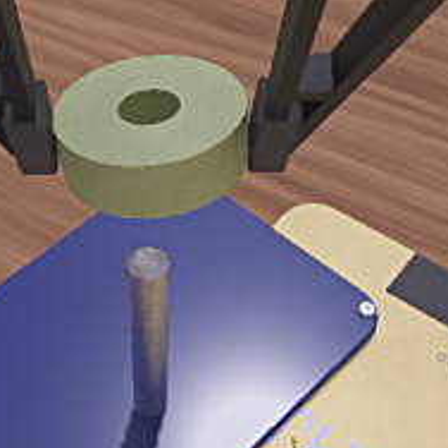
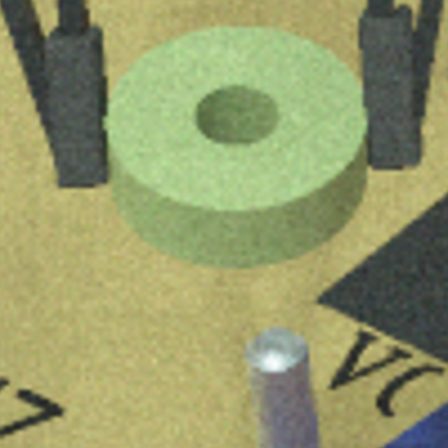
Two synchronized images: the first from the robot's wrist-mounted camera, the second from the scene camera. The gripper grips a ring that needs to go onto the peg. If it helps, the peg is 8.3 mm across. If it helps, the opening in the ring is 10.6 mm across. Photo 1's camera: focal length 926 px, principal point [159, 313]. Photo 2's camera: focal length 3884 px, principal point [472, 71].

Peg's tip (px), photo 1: [147, 257]
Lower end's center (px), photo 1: [155, 159]
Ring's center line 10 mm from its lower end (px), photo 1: [149, 110]
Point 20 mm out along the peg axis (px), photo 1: [146, 186]
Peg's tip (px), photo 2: [274, 340]
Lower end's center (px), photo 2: [238, 176]
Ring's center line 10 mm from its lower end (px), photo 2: [236, 119]
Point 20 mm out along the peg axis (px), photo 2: [257, 217]
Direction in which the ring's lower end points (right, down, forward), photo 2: [-0.02, 0.72, 0.70]
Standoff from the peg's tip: 26.6 mm
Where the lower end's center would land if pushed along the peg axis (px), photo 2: [262, 340]
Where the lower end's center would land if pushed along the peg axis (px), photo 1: [156, 258]
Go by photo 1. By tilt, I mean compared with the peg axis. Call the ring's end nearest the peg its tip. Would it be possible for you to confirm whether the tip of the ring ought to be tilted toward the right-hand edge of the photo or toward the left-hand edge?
It ought to be tilted toward the left-hand edge.
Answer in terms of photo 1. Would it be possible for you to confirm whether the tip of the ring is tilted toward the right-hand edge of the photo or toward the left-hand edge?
It is tilted toward the right-hand edge.
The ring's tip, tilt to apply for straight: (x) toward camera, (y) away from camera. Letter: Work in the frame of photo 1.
y
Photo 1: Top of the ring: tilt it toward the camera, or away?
Toward
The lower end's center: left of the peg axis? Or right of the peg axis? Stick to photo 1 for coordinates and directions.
Right
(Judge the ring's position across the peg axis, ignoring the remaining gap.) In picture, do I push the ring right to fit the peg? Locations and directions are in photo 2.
Yes
